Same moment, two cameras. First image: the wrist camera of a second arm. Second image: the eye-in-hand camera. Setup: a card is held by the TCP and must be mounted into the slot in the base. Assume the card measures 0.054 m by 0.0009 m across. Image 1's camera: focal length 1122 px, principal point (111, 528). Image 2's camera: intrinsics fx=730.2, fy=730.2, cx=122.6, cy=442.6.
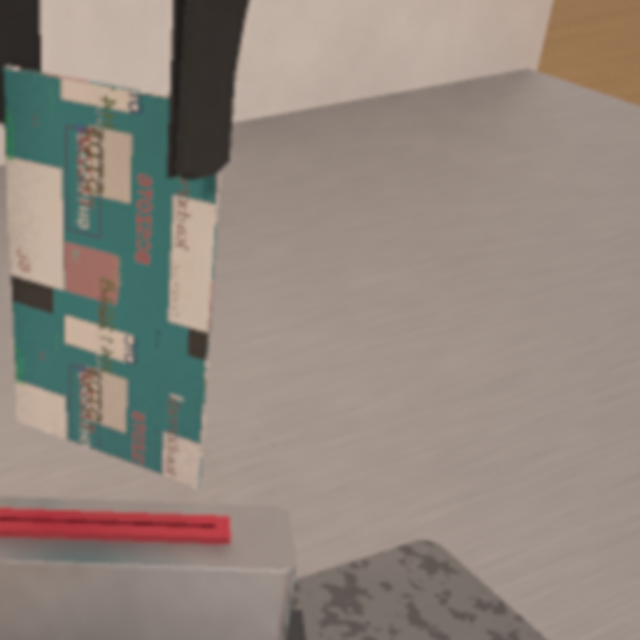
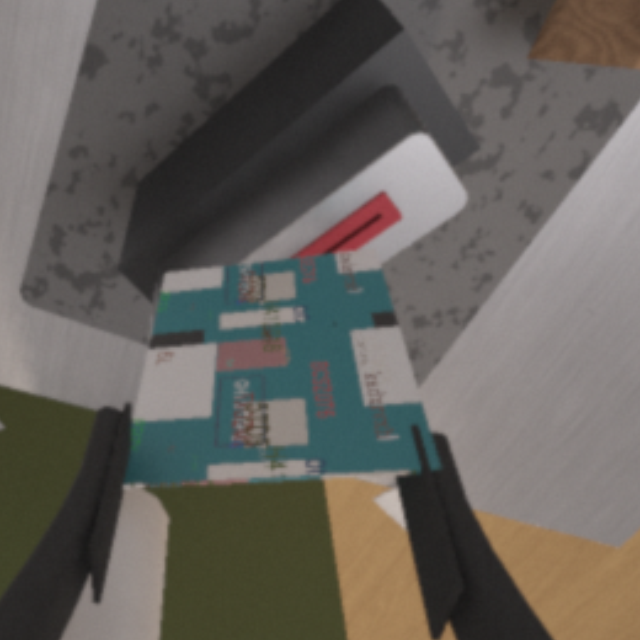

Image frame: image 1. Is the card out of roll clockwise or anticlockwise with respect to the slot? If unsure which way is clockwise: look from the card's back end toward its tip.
Clockwise

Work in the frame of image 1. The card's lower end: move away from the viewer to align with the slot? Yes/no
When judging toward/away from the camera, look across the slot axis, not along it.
No

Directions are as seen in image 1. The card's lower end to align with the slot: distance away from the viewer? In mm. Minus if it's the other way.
-13

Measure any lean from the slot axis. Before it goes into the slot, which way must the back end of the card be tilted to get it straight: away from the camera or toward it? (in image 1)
The back end must be tilted 3° toward the camera.

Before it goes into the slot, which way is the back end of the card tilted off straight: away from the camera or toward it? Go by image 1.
The back end is tilted 3° away from the camera.

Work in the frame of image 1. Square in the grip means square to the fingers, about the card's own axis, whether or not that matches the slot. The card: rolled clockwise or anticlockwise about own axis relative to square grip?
Anticlockwise

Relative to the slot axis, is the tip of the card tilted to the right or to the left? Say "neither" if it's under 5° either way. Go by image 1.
neither

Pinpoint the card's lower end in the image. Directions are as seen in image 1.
(104, 452)

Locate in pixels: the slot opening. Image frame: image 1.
(101, 522)

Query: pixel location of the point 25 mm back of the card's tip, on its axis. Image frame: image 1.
(105, 360)

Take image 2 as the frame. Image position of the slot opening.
(294, 276)

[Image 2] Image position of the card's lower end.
(267, 262)

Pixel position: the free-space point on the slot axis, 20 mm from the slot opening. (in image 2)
(299, 313)

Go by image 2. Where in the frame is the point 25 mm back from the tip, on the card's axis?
(268, 308)

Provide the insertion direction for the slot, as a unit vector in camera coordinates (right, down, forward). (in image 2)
[0.11, -0.65, 0.75]

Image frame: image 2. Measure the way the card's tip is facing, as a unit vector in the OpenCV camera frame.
[0.14, -0.62, 0.77]

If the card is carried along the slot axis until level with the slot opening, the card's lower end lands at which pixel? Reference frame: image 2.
(265, 243)

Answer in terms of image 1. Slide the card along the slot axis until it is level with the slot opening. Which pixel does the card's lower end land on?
(104, 490)
